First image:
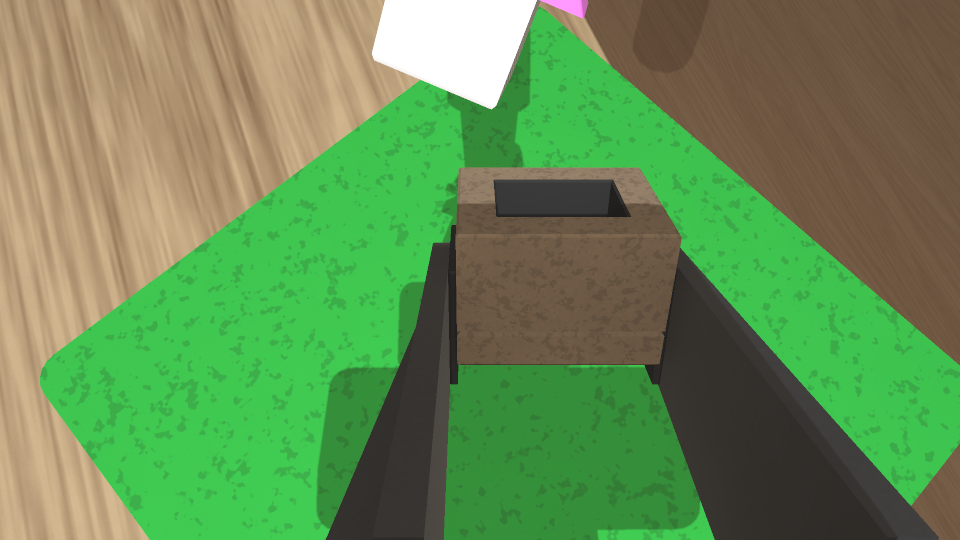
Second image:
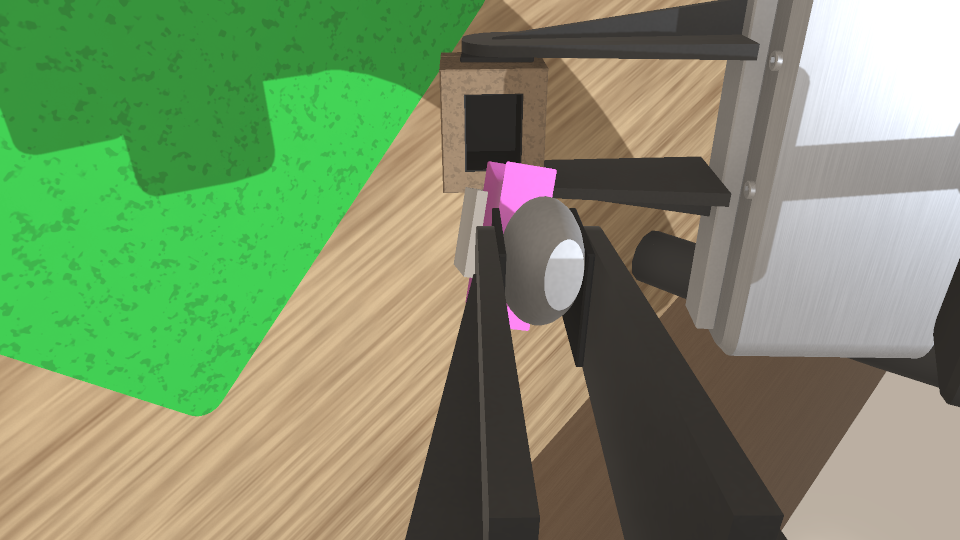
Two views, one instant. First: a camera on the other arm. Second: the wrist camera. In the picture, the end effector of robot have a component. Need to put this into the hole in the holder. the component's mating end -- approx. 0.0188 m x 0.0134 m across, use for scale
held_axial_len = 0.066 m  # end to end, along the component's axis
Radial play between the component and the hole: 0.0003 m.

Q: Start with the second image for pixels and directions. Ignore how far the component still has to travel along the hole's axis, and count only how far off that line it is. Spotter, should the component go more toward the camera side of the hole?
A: Yes

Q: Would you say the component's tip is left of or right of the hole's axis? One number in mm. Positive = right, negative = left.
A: -5

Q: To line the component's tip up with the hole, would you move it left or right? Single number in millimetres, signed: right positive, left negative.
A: +5

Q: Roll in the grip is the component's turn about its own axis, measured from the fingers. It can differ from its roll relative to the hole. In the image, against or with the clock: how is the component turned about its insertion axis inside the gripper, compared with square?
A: with the clock

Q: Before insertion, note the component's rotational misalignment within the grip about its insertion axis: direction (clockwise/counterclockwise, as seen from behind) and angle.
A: Clockwise, 9°

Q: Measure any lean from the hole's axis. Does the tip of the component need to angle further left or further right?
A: Further right

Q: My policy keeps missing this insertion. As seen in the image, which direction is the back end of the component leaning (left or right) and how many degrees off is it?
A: Right, 10 degrees

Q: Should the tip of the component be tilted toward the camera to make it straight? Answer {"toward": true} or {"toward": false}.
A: {"toward": true}

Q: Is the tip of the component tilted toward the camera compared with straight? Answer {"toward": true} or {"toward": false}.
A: {"toward": false}

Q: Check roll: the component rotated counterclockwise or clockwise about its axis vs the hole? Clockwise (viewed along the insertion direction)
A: Clockwise

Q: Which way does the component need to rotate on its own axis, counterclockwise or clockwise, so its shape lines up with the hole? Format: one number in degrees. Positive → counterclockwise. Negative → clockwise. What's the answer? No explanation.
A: +11
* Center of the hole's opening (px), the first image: (558,197)
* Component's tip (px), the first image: (443,71)
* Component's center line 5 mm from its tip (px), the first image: (453,39)
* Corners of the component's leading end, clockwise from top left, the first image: (374,60), (400,36), (506,81), (491,109)
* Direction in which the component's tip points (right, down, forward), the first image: [-0.32, 0.74, 0.59]
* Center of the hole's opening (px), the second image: (493,133)
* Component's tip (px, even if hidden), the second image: (485,229)
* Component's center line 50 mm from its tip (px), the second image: (537,259)
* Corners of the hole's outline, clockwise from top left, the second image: (465,96), (521,95), (519,169), (466,170)
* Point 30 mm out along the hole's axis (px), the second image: (500,174)
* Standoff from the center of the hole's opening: 19 mm
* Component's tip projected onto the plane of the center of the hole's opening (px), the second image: (482,199)
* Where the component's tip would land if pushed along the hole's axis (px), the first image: (446,190)

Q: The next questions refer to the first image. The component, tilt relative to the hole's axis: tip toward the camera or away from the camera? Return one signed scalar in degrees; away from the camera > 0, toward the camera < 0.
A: +7

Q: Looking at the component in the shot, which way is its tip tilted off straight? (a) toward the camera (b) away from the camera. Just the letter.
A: b
